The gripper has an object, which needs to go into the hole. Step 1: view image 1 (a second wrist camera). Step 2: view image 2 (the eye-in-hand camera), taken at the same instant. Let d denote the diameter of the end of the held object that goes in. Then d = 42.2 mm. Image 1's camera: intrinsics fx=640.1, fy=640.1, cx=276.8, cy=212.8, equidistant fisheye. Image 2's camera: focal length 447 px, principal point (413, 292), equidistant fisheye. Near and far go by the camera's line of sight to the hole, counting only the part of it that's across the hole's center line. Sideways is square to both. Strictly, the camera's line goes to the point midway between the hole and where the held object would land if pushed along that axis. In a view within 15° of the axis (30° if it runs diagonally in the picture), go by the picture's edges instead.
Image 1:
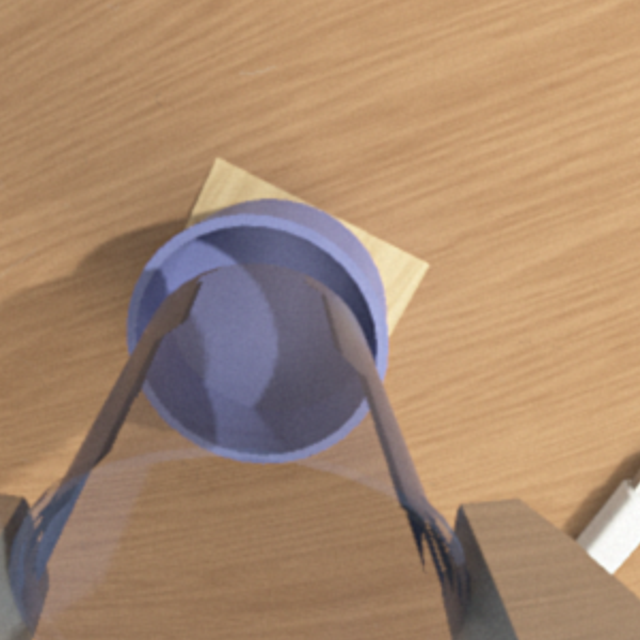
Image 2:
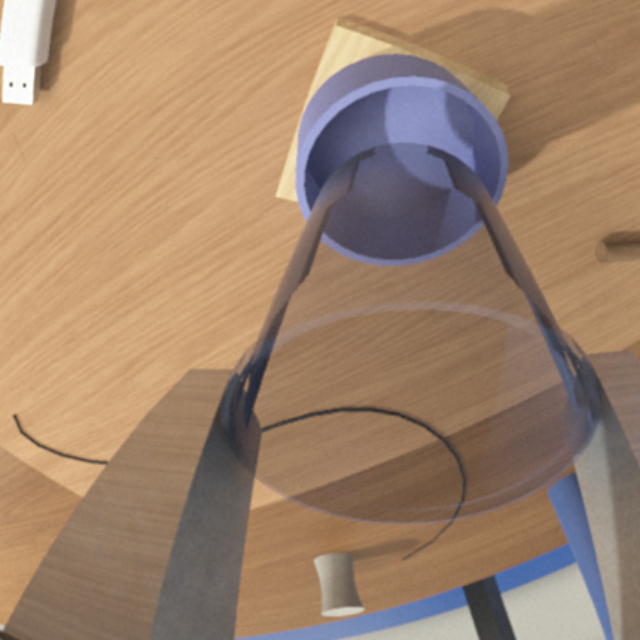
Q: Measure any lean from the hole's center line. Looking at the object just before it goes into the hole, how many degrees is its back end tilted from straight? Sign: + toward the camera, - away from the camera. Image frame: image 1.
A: -2.0°
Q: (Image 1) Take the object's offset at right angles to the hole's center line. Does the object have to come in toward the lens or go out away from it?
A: out
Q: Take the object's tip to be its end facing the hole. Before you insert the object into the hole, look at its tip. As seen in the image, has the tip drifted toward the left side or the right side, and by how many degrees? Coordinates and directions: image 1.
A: The left side, 10.7 degrees
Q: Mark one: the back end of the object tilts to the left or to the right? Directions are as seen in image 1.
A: right
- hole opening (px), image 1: (252, 347)
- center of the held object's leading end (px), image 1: (253, 370)
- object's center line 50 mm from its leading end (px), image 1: (240, 572)
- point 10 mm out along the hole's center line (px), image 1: (242, 365)
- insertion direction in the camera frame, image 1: [0.15, -0.15, 0.98]
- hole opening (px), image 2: (405, 181)
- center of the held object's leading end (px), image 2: (403, 229)
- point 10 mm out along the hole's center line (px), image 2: (412, 201)
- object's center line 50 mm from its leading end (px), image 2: (411, 401)
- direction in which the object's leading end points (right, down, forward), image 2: [-0.04, -0.61, 0.80]
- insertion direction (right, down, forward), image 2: [-0.19, -0.68, 0.71]
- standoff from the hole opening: 17.8 mm
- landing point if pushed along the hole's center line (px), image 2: (391, 191)
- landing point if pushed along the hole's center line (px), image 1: (269, 338)
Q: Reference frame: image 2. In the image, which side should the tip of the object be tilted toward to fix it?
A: Left
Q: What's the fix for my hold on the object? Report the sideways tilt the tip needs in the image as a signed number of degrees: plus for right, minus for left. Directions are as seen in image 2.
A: -6.9°
